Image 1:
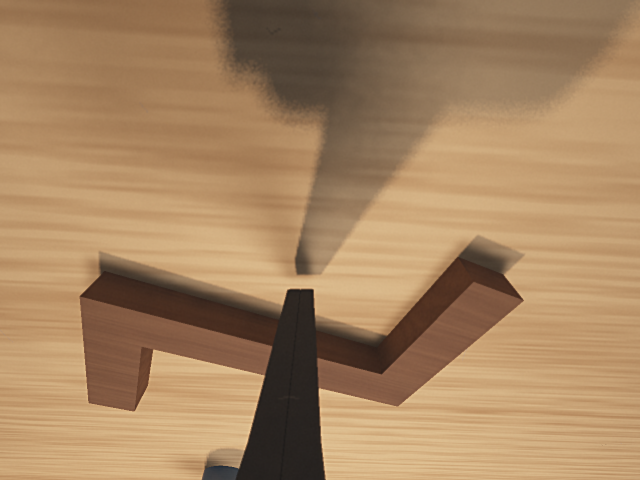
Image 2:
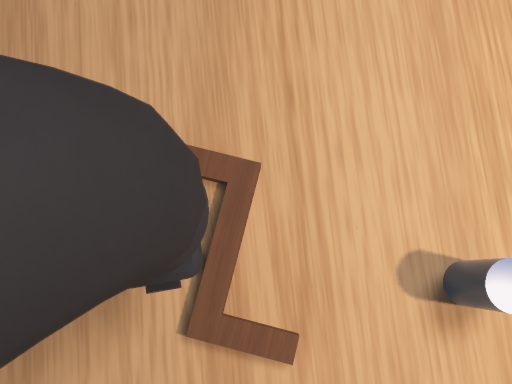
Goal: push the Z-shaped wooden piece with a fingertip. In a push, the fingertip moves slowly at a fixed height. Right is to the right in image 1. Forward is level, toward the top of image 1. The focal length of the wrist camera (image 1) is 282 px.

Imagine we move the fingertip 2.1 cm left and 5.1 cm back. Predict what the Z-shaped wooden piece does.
It slides along with almost no turn.

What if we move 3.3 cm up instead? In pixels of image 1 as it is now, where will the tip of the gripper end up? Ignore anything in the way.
[294, 372]

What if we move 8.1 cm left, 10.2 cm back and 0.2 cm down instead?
[176, 410]
